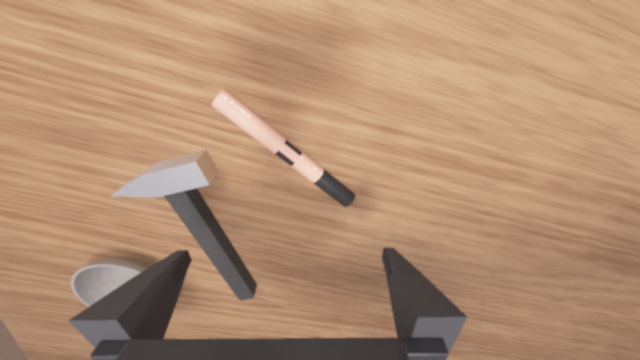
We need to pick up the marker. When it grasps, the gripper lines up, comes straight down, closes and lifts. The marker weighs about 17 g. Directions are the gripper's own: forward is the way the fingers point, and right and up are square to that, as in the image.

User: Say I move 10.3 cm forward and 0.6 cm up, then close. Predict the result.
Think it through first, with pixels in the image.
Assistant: Open fingertips: [240, 158] and [358, 156]
Their height above the table: 0.3 cm
Way in: clear.
The fingers overlap it by 1.3 cm from their tips.
Width at the pads: 3.4 cm
Once gripped, the pads press on it head-on.
Weight: about 17 g
Center of mass: [291, 154], 0.7 cm horizontally from the middle of where it's gripped
The pads can hold that.
Answer: It's held firmly, and lifts cleanly.
